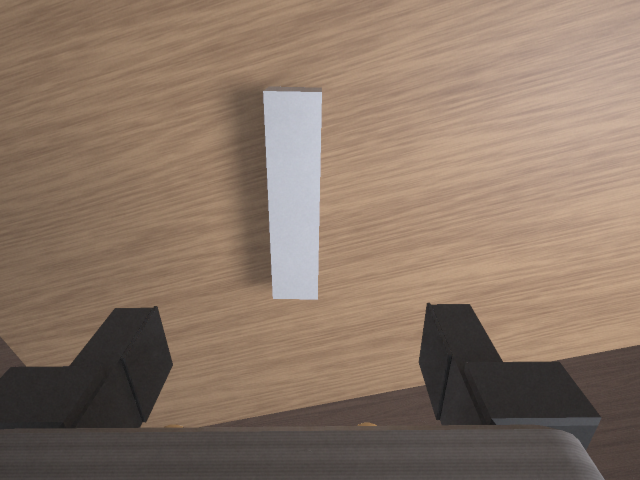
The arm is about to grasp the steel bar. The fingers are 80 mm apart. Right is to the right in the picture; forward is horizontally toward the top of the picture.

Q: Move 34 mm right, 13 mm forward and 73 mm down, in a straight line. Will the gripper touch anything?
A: No

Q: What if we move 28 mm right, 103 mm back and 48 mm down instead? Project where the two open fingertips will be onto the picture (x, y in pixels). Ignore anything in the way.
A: (282, 421) and (428, 420)

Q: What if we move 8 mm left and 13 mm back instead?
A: (149, 366) and (393, 363)
